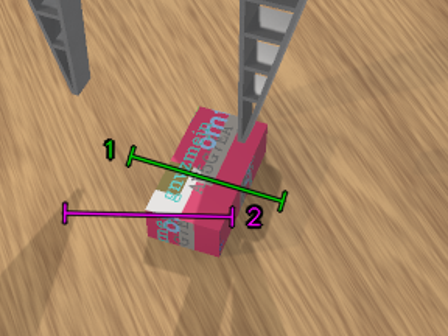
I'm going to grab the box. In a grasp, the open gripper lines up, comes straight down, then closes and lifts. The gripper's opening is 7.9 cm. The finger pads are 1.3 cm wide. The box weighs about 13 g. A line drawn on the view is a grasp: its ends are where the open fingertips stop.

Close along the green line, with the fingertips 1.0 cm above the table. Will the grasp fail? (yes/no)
no
